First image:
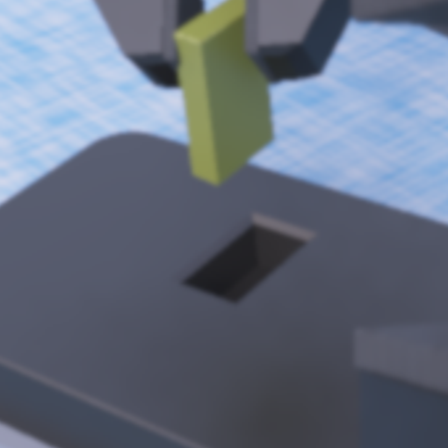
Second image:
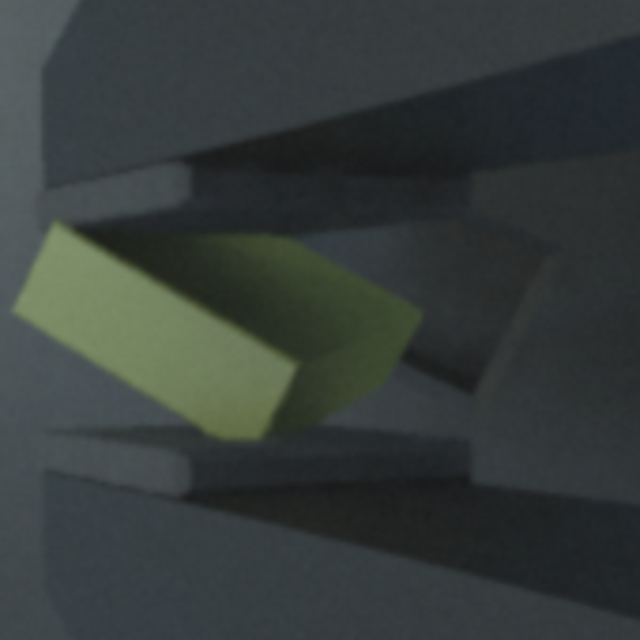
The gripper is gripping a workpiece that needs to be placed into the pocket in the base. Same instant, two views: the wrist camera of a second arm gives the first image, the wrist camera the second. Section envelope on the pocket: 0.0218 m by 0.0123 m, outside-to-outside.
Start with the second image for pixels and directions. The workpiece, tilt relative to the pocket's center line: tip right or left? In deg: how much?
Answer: 5° right

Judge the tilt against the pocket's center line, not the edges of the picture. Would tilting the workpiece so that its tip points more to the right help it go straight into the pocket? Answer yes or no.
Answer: no

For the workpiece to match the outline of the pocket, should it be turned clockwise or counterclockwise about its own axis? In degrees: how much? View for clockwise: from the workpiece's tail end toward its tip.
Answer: 3° counterclockwise

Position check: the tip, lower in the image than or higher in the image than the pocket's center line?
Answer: Lower

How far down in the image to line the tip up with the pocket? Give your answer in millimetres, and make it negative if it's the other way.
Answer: -0.7

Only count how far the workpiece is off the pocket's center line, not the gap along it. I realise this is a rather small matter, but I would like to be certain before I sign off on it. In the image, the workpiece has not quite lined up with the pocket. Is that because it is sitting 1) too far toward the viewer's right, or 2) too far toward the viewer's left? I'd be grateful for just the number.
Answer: 2

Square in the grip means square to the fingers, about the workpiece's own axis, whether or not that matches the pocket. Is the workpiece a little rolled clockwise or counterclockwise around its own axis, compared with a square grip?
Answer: Clockwise

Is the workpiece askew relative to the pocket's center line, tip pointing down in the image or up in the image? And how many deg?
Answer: 1° up

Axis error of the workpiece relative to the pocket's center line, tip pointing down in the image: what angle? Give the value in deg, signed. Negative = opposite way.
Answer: -1
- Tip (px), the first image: (234, 158)
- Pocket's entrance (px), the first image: (244, 256)
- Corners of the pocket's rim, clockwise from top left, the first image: (178, 277), (253, 217), (308, 235), (235, 298)
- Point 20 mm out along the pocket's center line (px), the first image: (233, 159)
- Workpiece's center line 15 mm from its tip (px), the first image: (226, 83)
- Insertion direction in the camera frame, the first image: [0.07, 0.85, 0.53]
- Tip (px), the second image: (305, 293)
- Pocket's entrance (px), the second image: (378, 269)
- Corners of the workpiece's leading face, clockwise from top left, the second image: (229, 205), (425, 312), (384, 384), (194, 275)
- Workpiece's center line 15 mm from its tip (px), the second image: (231, 314)
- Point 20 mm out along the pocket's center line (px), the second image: (333, 282)
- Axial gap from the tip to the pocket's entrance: 21.2 mm
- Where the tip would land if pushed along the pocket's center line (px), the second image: (357, 277)
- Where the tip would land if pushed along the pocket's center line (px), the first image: (246, 261)
